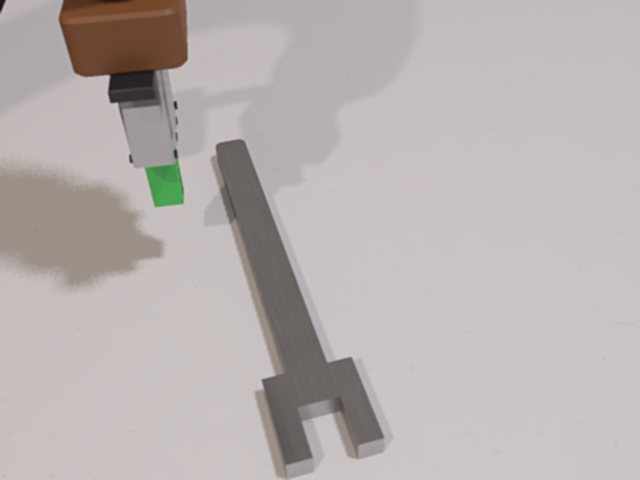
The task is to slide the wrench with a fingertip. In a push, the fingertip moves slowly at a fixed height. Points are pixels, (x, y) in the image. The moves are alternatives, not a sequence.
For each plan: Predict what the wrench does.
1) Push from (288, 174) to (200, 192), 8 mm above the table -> It slides, and turns counterclockwise by about 15° (seen from above).
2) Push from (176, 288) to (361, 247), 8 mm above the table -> It slides, and turns clockwise by about 30° (seen from above).
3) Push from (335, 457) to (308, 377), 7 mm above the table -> It slides along with almost no turn.
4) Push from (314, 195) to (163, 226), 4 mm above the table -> It slides, and turns counterclockwise by about 30° (seen from above).
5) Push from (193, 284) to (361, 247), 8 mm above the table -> It slides, and turns clockwise by about 30° (seen from above).
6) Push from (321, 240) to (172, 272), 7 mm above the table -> It slides, and turns counterclockwise by about 35° (seen from above).
